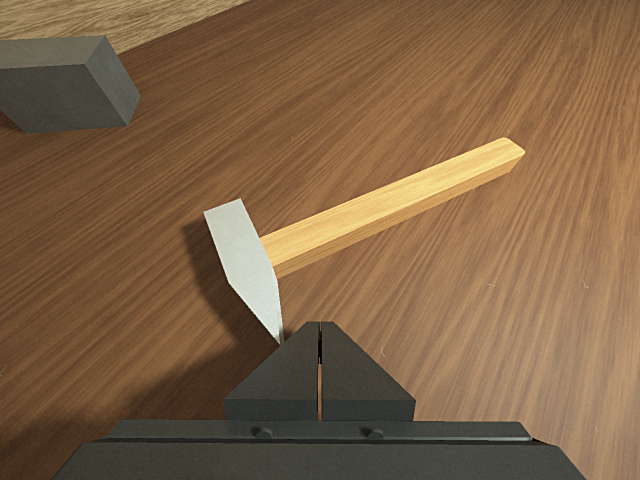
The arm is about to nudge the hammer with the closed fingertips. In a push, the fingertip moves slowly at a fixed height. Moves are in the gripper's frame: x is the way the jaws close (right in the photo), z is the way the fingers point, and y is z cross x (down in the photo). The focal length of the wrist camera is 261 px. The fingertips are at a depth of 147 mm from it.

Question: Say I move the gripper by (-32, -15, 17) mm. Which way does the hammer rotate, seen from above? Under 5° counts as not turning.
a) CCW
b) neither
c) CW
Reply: c

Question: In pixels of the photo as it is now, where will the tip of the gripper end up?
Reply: (267, 292)

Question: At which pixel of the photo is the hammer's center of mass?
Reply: (270, 251)

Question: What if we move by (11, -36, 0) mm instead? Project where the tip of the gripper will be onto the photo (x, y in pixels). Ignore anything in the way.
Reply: (340, 273)

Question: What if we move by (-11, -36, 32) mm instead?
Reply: (303, 252)
